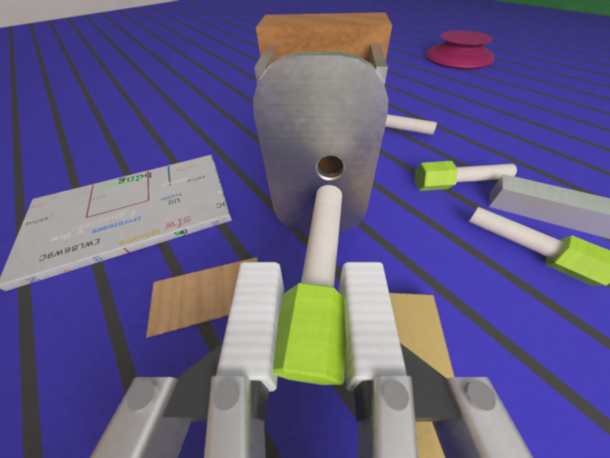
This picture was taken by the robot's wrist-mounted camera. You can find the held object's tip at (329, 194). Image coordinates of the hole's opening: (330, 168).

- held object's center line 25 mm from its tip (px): (321, 254)
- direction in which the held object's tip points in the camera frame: [0.14, -0.80, 0.58]
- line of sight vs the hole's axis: 37°
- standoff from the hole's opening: 9.3 mm
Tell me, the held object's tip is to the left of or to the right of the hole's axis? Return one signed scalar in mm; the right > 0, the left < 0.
-0.1
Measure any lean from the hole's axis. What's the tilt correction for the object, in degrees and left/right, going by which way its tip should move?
4° left
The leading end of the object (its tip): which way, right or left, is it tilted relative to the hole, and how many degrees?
Right, 4°
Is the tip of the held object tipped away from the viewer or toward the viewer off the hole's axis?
toward
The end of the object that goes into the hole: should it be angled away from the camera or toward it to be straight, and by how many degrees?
Away from the camera, 2°
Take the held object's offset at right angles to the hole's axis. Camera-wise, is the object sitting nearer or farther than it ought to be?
farther
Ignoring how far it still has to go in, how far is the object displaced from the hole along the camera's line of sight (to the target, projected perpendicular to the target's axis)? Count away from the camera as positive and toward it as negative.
+4.4 mm
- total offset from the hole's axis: 4.4 mm
